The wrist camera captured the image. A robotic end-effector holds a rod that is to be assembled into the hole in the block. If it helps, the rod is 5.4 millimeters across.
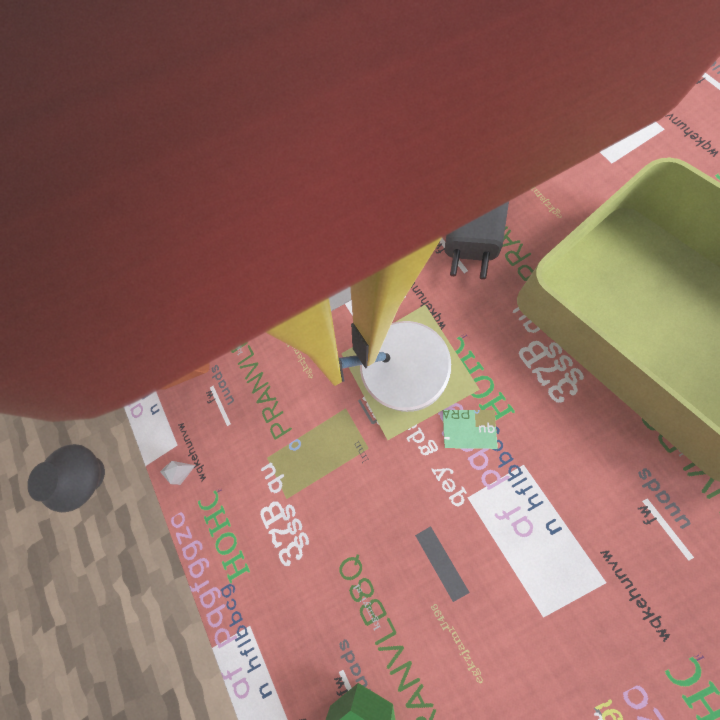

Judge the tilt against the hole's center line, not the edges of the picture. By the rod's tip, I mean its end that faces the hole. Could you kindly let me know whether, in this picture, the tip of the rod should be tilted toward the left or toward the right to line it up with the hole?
The tip should be tilted toward the left.
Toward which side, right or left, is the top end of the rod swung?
left
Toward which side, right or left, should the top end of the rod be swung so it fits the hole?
right
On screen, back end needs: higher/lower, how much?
Higher, 14°
